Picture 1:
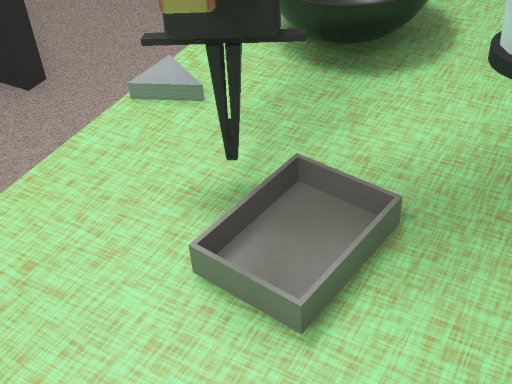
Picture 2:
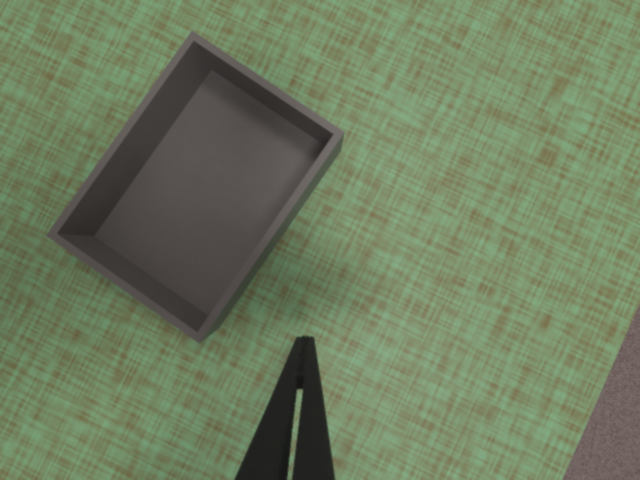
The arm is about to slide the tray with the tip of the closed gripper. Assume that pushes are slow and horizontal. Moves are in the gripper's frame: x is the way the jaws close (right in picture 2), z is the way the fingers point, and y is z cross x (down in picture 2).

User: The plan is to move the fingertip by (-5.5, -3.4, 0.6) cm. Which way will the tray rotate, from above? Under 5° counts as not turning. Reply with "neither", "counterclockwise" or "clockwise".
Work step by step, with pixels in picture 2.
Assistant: The push goes from (305, 341) to (199, 276).
In picture 2, it goes mostly left.
The center of mass is at (209, 191). Projected to the push's height, it's at (200, 186).
The push's line passes below the center of mass.
Pushing left, below the center of mass, turns it clockwise.
Answer: clockwise

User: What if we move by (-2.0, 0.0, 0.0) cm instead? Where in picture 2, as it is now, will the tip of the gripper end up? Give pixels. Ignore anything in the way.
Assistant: (267, 341)

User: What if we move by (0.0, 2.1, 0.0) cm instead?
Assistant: (305, 379)

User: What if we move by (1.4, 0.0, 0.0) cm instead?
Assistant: (332, 340)
